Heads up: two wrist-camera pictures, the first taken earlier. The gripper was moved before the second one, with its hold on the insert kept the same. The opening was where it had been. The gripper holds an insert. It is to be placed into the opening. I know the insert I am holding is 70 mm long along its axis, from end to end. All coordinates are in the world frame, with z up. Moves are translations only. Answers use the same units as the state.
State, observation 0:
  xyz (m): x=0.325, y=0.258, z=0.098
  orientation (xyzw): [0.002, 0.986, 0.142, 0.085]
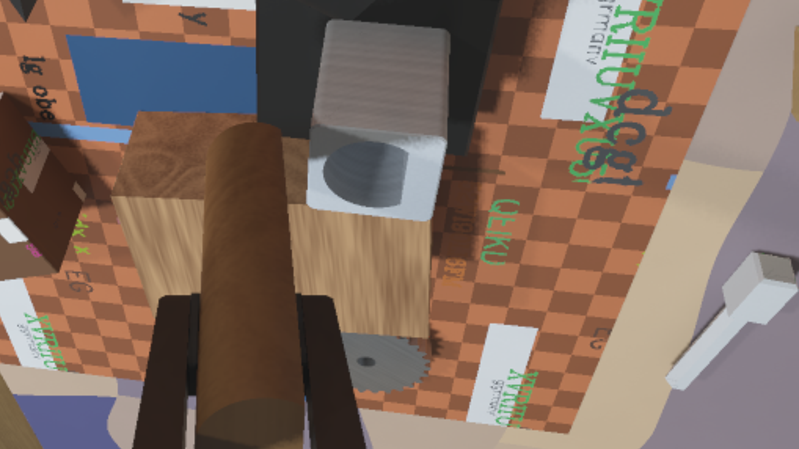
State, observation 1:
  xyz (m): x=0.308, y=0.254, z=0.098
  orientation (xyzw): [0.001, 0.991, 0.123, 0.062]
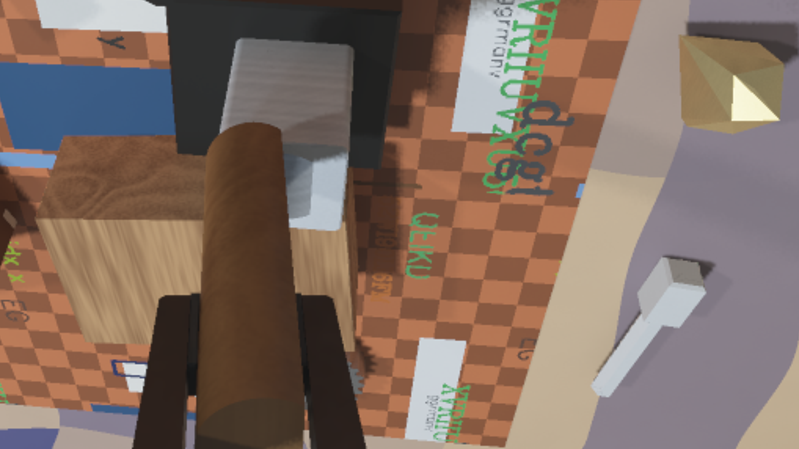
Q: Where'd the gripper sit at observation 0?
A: x=0.325, y=0.258, z=0.098
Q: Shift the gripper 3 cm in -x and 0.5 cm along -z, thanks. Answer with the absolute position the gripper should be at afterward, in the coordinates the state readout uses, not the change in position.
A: x=0.278, y=0.254, z=0.093
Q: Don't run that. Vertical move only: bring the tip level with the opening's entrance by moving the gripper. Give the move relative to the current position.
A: x=0.000, y=0.000, z=-0.008
